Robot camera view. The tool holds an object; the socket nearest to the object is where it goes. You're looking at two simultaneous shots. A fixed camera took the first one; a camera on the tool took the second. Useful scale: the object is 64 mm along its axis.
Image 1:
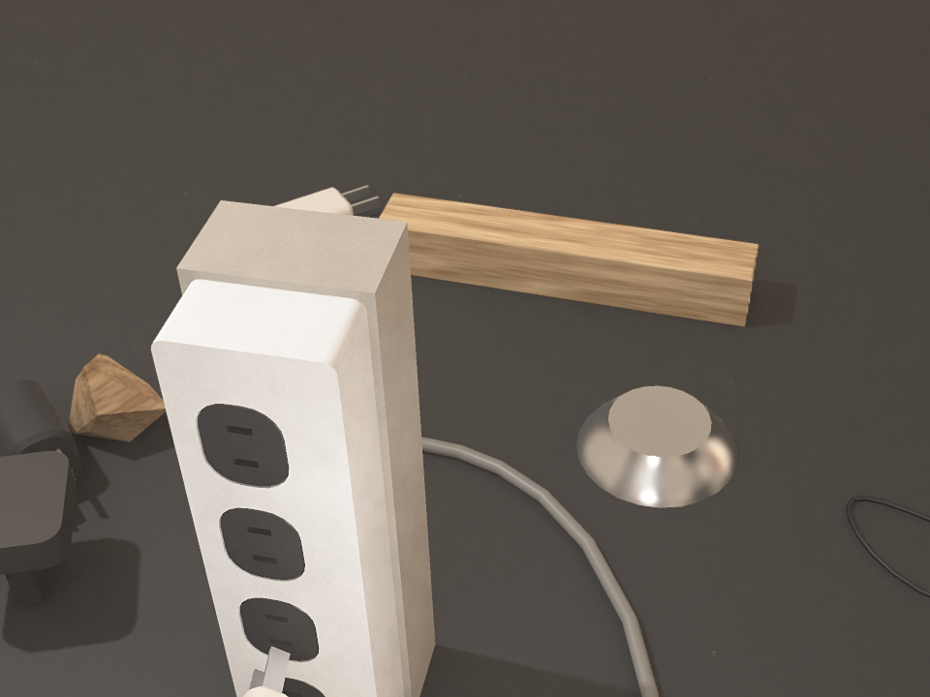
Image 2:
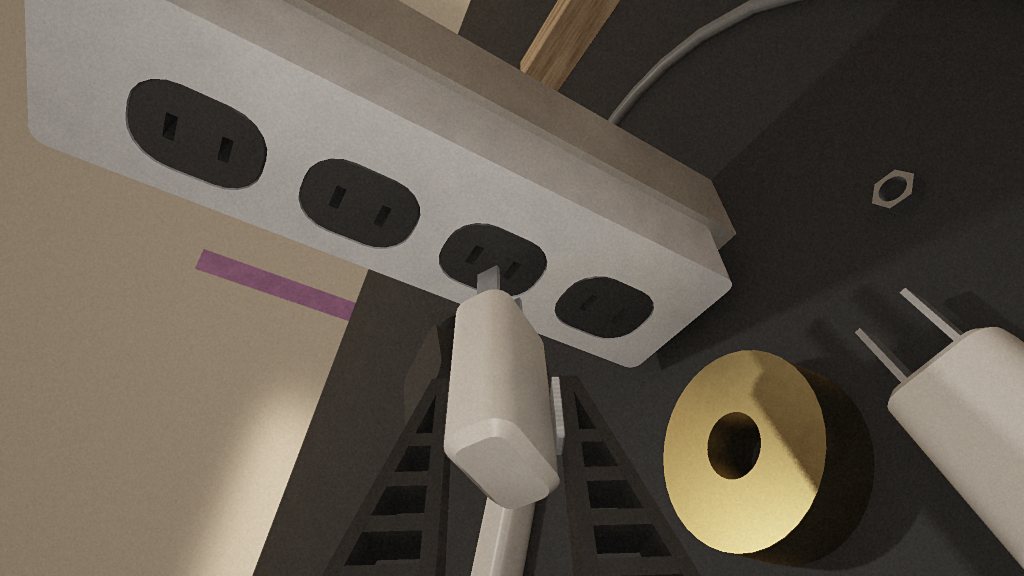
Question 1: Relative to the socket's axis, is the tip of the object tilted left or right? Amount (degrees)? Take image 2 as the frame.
1° left
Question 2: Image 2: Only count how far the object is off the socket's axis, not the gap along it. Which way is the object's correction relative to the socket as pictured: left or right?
Left
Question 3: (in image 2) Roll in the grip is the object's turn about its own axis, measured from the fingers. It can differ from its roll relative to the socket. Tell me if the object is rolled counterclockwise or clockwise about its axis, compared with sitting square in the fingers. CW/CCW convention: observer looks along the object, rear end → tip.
counterclockwise
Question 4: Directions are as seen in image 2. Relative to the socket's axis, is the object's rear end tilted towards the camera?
yes
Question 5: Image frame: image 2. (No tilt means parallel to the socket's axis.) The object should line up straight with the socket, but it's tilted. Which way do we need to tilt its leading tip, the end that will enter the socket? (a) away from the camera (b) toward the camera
b
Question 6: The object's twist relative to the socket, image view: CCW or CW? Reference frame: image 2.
CW
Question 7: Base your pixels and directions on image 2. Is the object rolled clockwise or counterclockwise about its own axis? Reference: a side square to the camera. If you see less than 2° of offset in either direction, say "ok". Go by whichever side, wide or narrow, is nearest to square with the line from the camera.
counterclockwise
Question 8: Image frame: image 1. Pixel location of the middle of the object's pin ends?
[271, 661]
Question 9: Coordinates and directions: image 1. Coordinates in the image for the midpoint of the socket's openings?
[279, 630]
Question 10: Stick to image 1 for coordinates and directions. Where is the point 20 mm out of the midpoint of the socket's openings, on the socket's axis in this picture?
[257, 683]
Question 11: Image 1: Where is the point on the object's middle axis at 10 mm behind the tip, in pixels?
[265, 687]
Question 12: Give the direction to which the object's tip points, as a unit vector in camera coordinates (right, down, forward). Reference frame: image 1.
[0.06, -0.59, 0.80]
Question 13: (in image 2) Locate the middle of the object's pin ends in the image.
[500, 287]
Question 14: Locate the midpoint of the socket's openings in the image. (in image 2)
[493, 263]
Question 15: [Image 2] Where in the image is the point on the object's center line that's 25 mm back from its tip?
[501, 343]
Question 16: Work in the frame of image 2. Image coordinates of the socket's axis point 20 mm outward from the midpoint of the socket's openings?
[492, 312]
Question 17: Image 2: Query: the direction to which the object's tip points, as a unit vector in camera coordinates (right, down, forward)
[-0.03, -0.56, 0.83]
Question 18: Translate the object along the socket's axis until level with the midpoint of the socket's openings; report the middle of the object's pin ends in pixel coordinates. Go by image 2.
[500, 263]
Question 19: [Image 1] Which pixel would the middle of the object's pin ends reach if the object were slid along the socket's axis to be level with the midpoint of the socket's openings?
[282, 634]
